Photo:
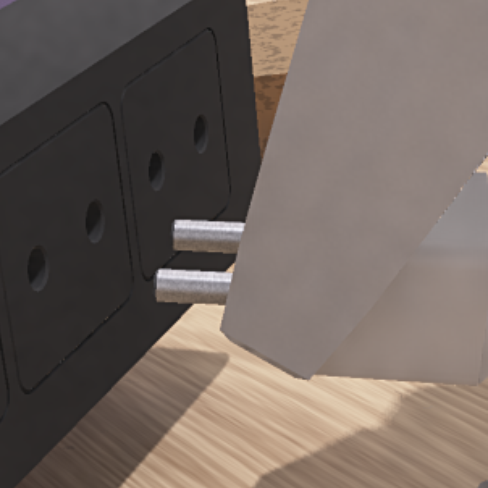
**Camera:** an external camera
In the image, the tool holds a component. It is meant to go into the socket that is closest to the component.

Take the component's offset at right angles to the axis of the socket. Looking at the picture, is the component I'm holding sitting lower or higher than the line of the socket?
lower
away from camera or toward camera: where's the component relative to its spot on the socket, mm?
away from camera, 1.7 mm
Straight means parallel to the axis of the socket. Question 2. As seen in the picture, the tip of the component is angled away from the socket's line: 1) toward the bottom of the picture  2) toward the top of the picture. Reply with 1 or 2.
2
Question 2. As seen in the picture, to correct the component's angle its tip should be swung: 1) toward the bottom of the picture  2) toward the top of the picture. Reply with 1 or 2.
1
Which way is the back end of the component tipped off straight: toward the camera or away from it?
The back end is tipped away from the camera.
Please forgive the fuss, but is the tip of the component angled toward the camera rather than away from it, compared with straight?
Yes
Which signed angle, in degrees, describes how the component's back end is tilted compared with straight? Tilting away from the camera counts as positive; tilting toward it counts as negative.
+17°
